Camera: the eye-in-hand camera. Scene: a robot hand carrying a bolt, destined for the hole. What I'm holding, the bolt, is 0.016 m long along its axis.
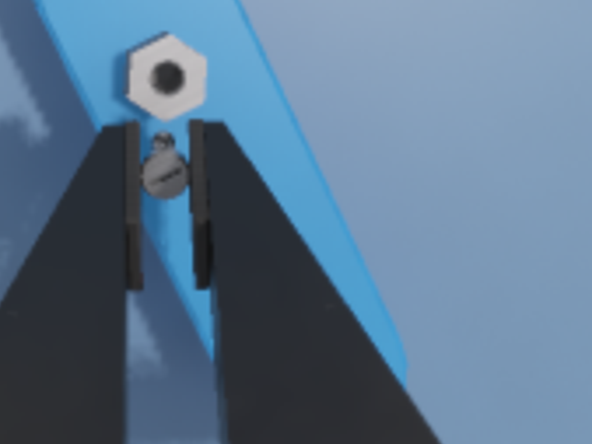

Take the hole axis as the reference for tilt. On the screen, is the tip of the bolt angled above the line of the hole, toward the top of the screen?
Yes
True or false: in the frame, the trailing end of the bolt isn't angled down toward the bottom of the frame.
False
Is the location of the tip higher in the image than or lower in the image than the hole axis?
lower
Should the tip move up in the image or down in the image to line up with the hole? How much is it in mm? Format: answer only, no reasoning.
up, 7.8 mm
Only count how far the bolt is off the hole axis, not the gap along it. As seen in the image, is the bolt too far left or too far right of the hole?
Too far left
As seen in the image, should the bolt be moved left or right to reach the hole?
Right
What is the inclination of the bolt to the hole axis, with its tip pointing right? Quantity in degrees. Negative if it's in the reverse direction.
+7
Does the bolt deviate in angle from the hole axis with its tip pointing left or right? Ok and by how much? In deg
right, 7°
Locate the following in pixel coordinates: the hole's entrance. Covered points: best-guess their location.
(167, 78)
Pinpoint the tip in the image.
(163, 141)
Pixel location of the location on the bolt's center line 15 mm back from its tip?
(165, 173)
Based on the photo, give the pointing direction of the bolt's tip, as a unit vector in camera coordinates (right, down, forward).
[0.02, -0.16, 0.99]
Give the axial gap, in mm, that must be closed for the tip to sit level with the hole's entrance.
Can't tell exactly when looking along the axis: probably 0 to 13 mm. A side view would help.
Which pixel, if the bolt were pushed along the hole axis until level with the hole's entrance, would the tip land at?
(162, 140)
